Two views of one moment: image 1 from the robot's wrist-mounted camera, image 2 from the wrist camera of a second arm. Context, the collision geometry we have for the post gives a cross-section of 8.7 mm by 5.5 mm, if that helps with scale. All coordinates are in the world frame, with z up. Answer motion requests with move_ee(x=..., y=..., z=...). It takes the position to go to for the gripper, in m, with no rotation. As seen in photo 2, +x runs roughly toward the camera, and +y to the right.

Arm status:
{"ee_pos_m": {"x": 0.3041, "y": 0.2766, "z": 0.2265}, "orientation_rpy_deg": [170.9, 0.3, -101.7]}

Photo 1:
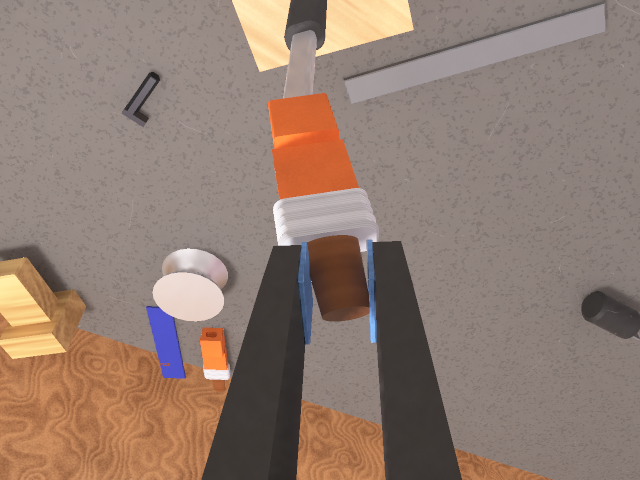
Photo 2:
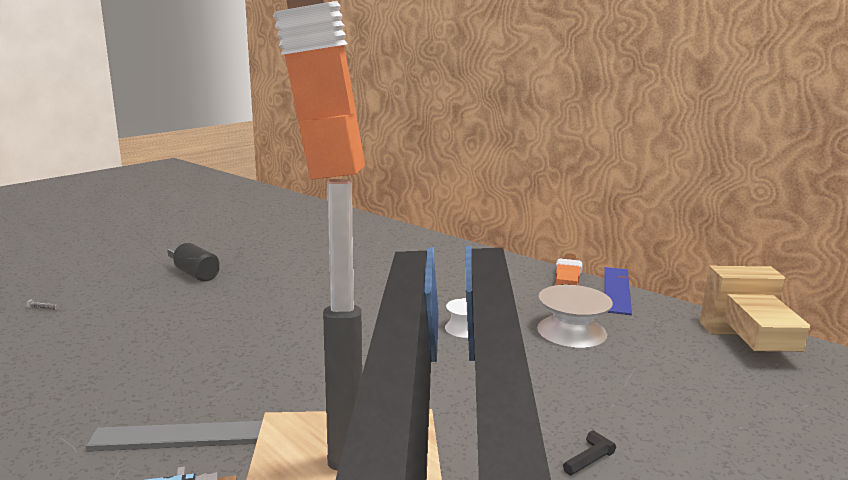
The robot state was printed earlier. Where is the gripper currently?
{"x": 0.3041, "y": 0.2766, "z": 0.2265}
